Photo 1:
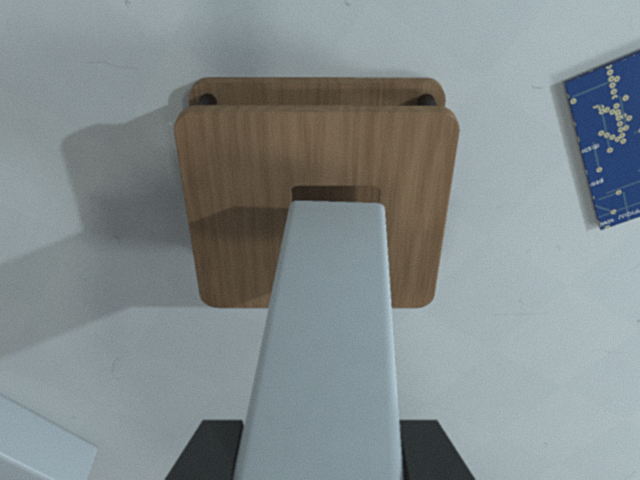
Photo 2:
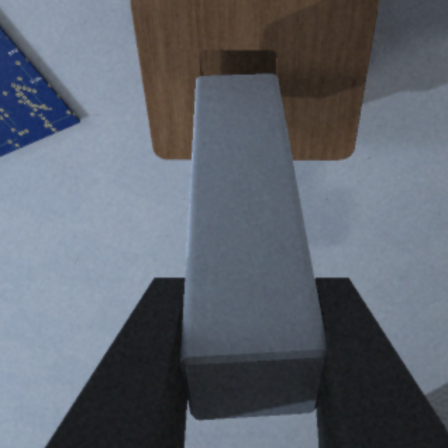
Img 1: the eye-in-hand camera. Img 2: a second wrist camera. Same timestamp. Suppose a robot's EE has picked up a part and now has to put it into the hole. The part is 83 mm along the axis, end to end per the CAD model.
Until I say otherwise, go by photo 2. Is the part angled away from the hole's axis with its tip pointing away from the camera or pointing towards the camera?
Towards

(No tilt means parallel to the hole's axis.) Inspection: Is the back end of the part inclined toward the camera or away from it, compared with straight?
The back end is inclined 2.2° away from the camera.

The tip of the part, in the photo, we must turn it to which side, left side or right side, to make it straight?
right

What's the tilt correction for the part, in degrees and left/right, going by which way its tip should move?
3.5° right

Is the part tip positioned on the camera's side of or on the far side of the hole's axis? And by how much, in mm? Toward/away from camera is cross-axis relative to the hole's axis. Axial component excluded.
Far side, 1.7 mm

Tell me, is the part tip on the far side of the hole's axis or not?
Yes
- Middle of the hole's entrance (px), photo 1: [334, 223]
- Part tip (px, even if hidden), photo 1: [336, 240]
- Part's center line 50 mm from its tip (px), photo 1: [326, 384]
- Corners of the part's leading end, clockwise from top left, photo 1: [293, 201], [381, 204], [376, 275], [295, 273]
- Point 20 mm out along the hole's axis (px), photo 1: [336, 268]
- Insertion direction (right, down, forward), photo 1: [0.00, -0.58, 0.81]
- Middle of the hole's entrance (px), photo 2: [238, 83]
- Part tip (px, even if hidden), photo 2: [237, 106]
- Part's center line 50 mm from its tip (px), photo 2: [245, 238]
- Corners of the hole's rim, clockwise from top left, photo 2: [198, 49], [277, 49], [275, 114], [203, 114]
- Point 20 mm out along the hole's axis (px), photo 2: [237, 120]
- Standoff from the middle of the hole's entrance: 10.5 mm
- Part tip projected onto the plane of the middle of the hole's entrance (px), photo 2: [238, 88]
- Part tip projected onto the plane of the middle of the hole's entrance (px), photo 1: [335, 218]
